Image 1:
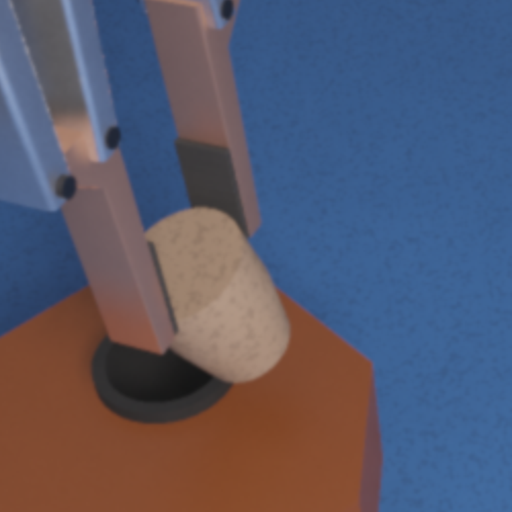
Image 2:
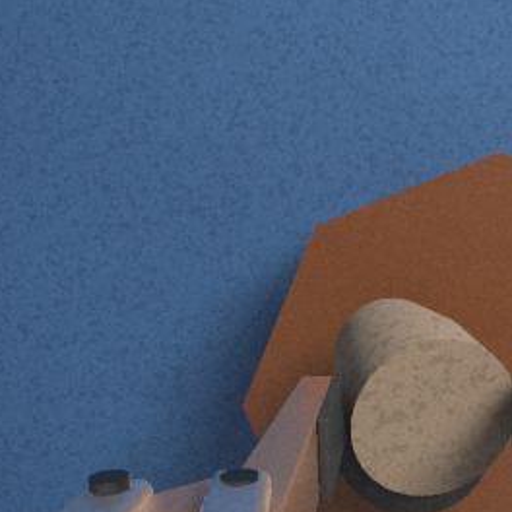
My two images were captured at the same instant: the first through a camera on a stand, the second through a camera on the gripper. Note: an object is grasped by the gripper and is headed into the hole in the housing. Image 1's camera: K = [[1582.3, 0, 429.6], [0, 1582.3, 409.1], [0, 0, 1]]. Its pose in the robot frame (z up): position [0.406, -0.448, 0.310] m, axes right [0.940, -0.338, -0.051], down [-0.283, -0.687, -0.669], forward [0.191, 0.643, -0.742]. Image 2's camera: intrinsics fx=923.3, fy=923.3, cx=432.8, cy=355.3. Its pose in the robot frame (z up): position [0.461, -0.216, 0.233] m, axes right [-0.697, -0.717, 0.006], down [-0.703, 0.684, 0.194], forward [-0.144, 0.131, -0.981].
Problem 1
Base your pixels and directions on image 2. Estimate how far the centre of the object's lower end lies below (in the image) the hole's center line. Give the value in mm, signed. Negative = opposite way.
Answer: -21.8
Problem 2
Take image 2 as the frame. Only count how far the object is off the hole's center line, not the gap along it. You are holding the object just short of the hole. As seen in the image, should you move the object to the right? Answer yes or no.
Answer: Yes
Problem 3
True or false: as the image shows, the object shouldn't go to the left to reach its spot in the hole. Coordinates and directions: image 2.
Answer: True
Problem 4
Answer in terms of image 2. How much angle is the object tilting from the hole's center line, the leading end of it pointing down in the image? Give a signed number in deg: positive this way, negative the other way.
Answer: -12
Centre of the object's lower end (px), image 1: (247, 341)
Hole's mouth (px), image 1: (163, 358)
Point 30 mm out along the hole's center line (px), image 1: (140, 267)
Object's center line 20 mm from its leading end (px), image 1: (207, 295)
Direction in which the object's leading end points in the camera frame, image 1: [0.35, 0.48, 0.80]
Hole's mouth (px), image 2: (412, 439)
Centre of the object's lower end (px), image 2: (387, 349)
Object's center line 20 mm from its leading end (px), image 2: (415, 390)
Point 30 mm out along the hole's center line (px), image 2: (410, 485)
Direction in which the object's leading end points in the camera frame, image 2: [-0.30, -0.38, 0.87]
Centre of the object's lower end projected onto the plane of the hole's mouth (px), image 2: (389, 340)
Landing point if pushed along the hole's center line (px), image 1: (252, 369)
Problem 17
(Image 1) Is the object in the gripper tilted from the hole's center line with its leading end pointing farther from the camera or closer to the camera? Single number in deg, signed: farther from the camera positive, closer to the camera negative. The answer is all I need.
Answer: +6
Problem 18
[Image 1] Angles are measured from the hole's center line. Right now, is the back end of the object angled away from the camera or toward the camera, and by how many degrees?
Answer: Toward the camera, 6 degrees
